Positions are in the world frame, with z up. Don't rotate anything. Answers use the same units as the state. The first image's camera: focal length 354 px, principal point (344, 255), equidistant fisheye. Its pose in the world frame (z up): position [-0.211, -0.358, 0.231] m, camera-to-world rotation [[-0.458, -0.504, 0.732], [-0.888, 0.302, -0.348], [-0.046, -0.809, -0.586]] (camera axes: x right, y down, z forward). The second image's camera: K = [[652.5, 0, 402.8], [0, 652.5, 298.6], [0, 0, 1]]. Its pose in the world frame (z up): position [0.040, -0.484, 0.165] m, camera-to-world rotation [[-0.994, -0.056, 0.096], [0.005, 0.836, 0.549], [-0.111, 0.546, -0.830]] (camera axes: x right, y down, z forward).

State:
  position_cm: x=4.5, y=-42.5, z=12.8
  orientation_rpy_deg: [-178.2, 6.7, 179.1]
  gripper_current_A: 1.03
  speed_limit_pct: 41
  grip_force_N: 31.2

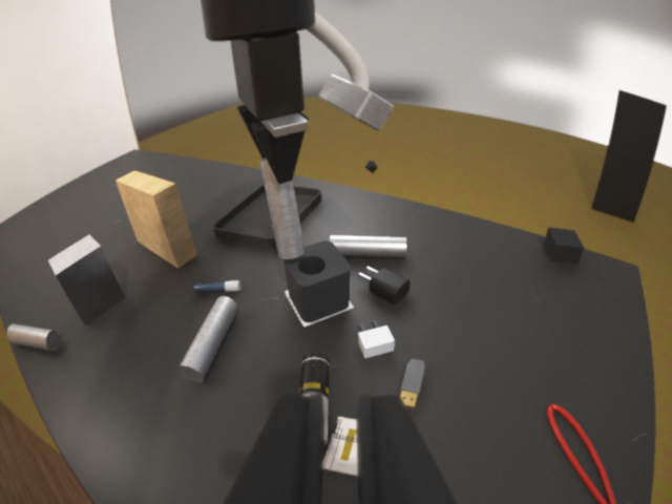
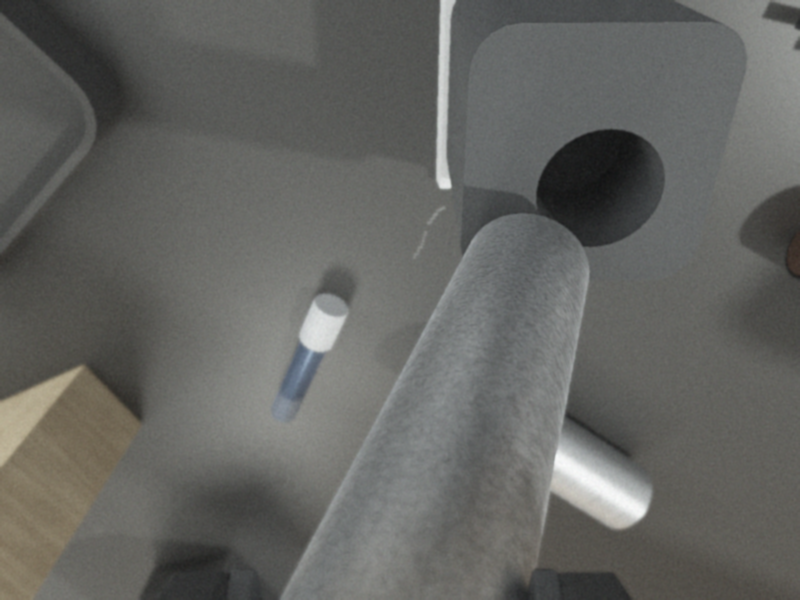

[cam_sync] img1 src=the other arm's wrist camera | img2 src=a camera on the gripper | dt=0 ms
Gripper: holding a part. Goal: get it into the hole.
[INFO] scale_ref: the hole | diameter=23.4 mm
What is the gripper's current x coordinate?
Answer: 4.5 cm
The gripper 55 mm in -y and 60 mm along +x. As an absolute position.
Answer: x=10.5, y=-48.0, z=12.8
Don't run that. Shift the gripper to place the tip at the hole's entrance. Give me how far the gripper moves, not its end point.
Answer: x=-1.3, y=-1.2, z=-0.9
